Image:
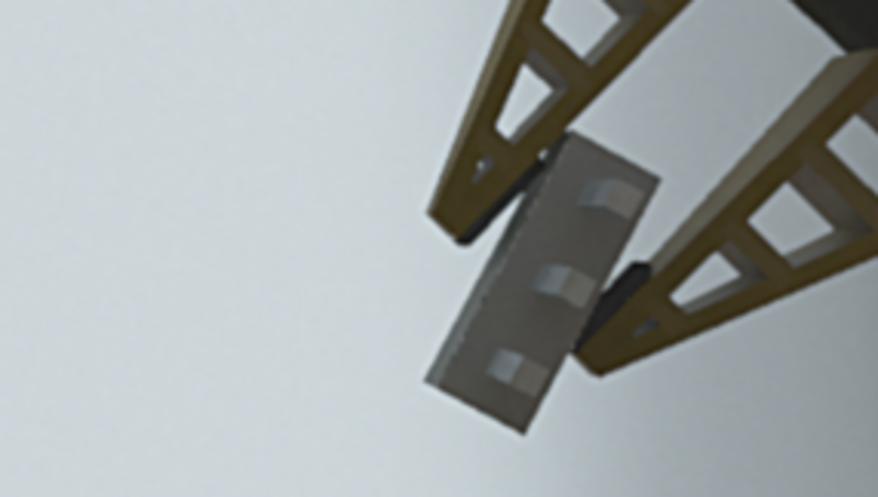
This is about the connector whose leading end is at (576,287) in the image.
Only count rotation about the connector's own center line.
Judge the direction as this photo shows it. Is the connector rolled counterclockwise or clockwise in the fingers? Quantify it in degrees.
counterclockwise, 16°
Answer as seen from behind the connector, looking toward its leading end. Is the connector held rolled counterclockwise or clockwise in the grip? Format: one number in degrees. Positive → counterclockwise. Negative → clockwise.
-16
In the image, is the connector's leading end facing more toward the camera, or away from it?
toward
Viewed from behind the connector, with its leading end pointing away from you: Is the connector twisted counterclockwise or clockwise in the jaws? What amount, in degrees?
clockwise, 16°
